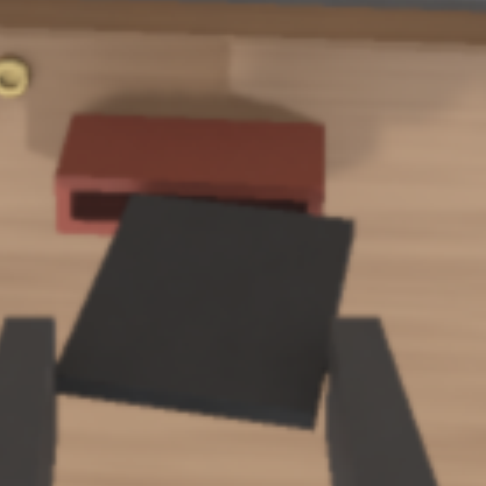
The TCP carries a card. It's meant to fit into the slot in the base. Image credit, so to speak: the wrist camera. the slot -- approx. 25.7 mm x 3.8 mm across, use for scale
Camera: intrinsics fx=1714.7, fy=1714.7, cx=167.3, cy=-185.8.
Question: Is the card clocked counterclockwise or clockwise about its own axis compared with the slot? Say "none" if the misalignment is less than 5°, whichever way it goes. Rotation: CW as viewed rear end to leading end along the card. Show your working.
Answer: Across its leading end, its midline runs from (132, 200) to (355, 226)
Matched to the slot, that would run from (132, 200) to (355, 226)
So it's rolled about 0°
Final answer: none
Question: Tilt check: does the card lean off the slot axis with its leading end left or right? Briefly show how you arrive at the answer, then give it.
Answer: Leading end at (242, 213)
30 mm back along its center line: (185, 389)
If it were straight, that would be at (227, 394)
The difference has a component of 42.0 px left
At about 11.11 px/mm, that's 42.0 / 11.11 = 3.8 mm
Its rear end leans asin(3.8 / 30) = 7° that way, so its leading end points right
Final answer: right
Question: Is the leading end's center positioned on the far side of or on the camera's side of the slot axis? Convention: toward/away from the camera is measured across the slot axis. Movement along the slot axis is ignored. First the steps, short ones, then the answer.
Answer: Leading end at (242, 213), slot at (188, 210)
Gap along the axis ≈ 1.6 mm
Pushed straight in, it lands at (243, 205)
Its miss has a component of 12.3 px towards the camera
Scale that way ≈ 8.07 px/mm
Offset = 12.3 / 8.07 = 1.5 mm
Final answer: camera's side
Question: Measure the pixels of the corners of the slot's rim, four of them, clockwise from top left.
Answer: (70, 189), (308, 200), (307, 231), (70, 220)
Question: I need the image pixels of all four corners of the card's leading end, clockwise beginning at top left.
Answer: (132, 192), (355, 218), (354, 235), (132, 209)
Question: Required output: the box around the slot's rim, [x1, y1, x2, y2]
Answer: [70, 189, 308, 231]
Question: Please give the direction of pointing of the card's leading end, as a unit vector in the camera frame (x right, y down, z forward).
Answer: [0.21, -0.32, 0.92]
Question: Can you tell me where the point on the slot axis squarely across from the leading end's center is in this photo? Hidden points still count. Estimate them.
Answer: (187, 219)
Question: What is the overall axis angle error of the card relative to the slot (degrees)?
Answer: 7
